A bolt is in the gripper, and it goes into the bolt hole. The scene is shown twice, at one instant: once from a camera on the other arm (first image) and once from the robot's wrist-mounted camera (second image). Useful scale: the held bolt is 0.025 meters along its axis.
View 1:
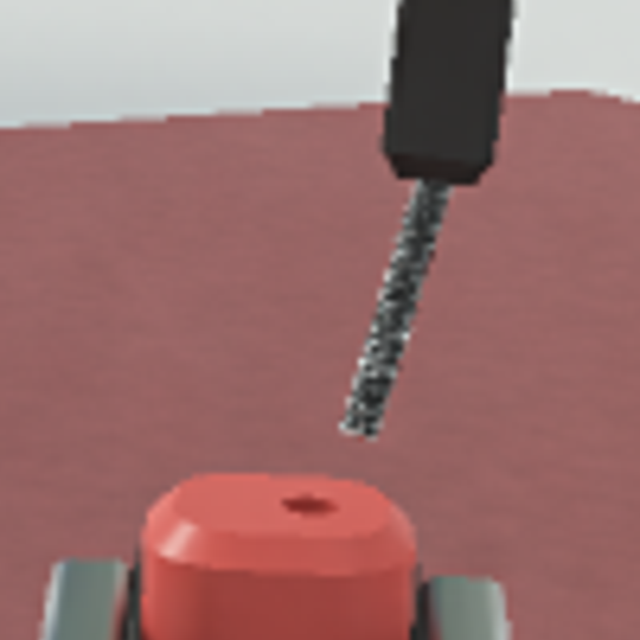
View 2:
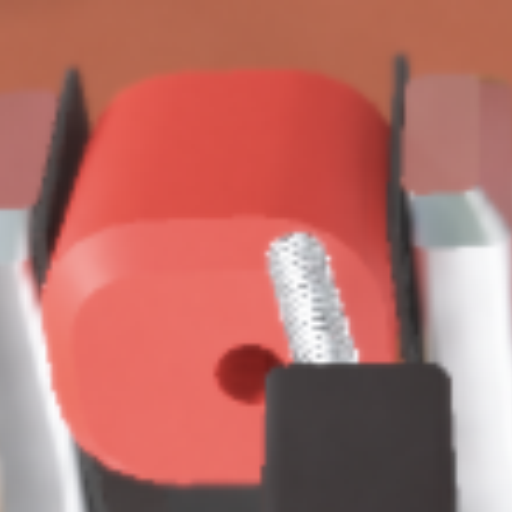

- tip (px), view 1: (358, 433)
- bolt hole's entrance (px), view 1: (310, 505)
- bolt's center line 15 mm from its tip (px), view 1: (418, 234)
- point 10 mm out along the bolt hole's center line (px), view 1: (316, 364)
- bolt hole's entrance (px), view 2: (251, 374)
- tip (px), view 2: (295, 255)
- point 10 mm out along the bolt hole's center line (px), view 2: (230, 497)
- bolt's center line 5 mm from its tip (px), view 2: (310, 309)
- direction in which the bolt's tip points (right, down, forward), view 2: [-0.17, -0.37, 0.91]
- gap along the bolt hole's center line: 3 mm
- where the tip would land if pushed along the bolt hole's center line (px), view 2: (299, 226)
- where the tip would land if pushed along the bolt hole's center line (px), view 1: (356, 468)

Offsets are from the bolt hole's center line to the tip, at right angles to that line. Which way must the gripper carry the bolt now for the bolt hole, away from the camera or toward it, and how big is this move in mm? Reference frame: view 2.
Away from the camera, 10 mm.

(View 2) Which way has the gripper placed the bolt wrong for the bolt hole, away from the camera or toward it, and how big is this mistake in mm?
Toward the camera, 10 mm.

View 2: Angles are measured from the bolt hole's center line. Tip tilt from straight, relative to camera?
4° away from the camera.

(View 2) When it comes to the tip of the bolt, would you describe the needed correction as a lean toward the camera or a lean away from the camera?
Toward

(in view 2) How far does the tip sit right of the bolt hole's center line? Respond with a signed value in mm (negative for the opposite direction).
1

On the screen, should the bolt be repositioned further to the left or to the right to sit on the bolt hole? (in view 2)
It should be repositioned further to the left.

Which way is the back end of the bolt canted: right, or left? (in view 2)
It's canted right.
